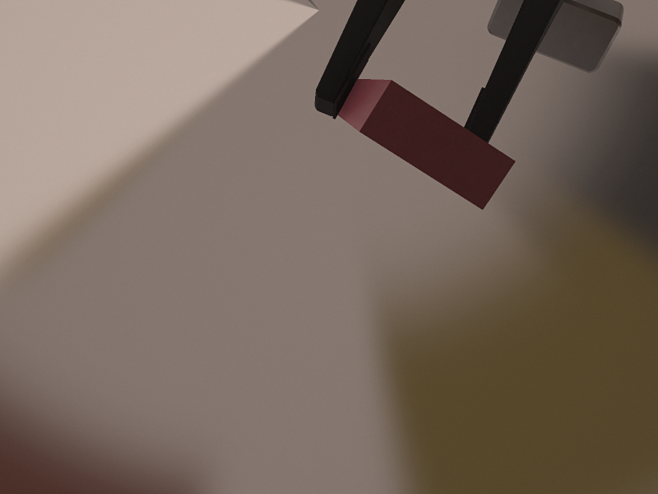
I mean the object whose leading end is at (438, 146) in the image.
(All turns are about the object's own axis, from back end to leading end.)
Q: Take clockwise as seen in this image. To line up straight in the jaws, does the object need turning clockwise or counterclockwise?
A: Counterclockwise

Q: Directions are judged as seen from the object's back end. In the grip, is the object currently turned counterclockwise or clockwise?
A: Counterclockwise

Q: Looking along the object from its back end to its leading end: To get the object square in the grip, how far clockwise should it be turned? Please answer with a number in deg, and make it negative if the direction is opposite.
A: 10.4
